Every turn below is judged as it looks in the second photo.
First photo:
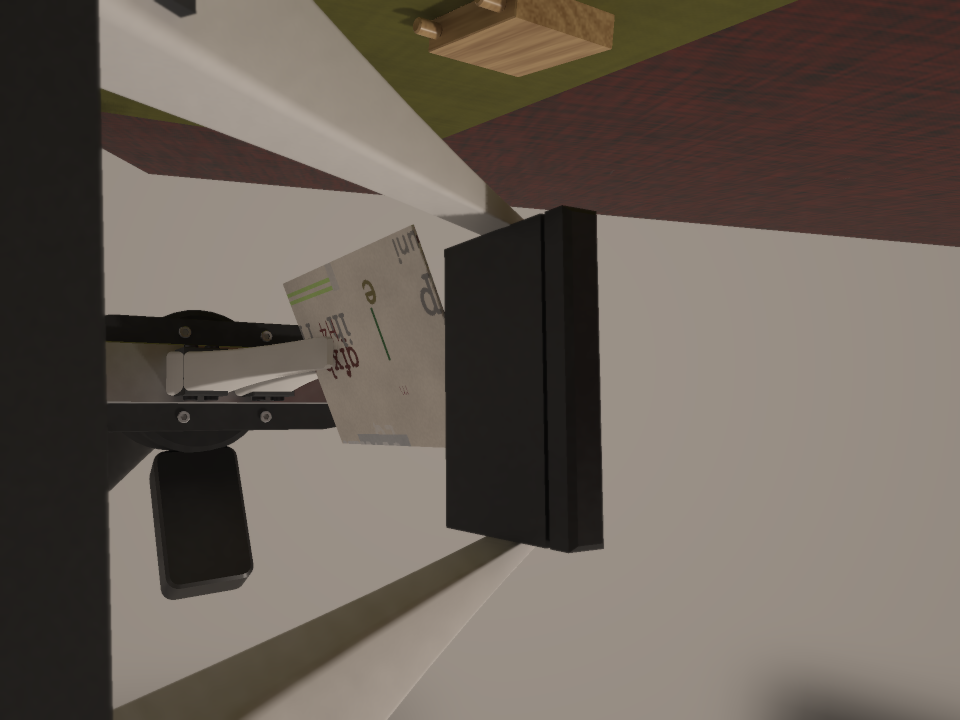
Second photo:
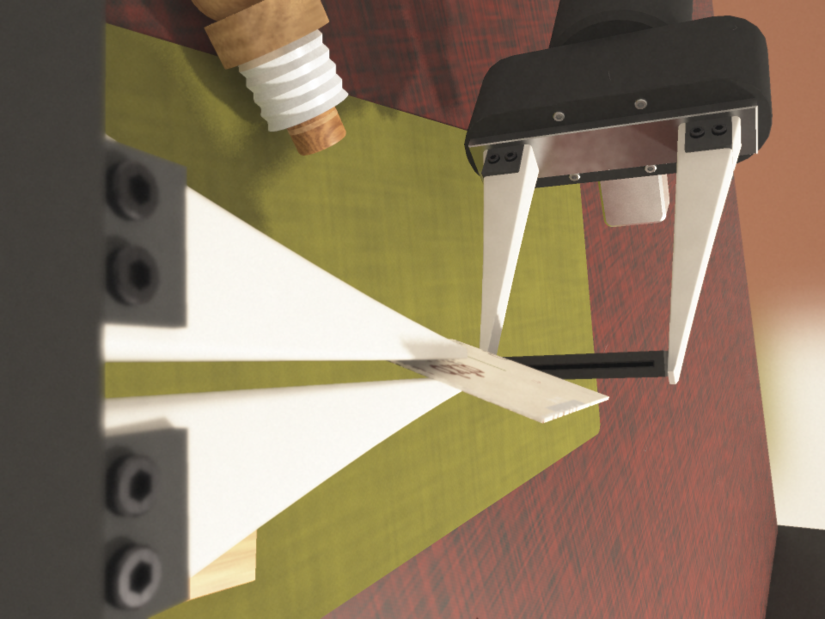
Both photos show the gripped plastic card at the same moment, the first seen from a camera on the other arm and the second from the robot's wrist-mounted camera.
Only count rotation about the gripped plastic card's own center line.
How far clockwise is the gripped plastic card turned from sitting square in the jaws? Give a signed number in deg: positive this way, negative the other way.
+21.9

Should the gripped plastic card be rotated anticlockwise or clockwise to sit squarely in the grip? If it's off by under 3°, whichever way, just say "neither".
Anticlockwise
